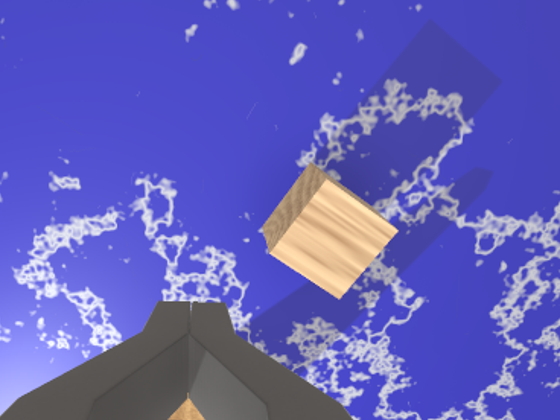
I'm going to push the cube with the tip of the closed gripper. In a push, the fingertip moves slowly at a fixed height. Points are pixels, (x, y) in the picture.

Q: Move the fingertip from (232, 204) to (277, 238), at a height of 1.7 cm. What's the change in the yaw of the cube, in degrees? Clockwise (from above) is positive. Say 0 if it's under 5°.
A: -36

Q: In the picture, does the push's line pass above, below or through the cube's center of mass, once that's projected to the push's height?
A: Below it

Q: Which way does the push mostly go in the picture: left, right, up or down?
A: right
